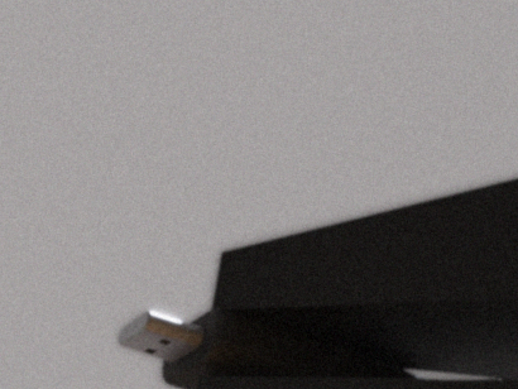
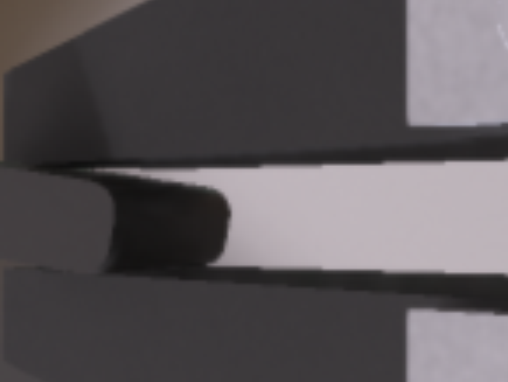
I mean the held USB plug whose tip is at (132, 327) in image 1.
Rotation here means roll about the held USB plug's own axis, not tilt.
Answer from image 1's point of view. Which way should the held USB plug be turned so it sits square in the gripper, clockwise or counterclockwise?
Clockwise
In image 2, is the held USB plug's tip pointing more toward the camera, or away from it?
Away
